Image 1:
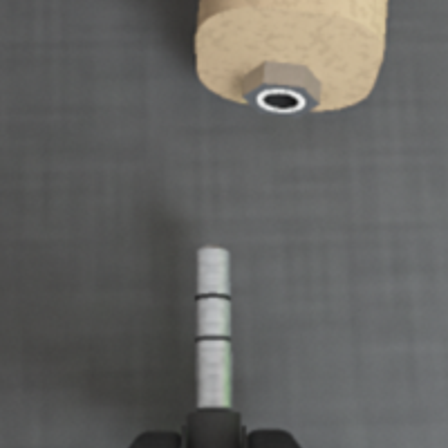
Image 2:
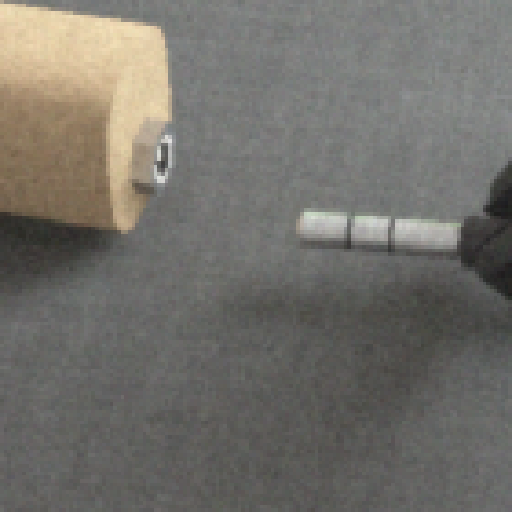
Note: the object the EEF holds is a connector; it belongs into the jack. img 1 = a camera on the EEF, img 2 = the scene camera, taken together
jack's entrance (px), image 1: (280, 100)
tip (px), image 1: (212, 248)
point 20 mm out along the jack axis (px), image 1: (271, 204)
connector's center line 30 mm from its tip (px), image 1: (213, 414)
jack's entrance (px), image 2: (163, 159)
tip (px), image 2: (298, 228)
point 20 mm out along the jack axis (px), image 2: (268, 176)
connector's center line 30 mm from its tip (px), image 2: (465, 242)
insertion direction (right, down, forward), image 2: [-0.97, -0.15, 0.19]
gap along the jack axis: 28.7 mm
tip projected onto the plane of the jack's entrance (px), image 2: (147, 202)
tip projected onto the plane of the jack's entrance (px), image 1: (227, 101)
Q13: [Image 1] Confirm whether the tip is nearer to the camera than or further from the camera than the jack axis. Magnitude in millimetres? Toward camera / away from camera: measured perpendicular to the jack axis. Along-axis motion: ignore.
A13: further, 2.3 mm
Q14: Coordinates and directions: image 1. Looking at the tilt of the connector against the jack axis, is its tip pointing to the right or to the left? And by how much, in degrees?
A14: left, 6°
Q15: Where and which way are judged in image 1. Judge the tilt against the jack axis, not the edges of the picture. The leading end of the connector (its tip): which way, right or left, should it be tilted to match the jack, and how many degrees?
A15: Right, 6°
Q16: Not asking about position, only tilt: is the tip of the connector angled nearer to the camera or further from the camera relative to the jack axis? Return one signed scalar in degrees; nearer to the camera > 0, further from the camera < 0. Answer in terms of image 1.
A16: -1
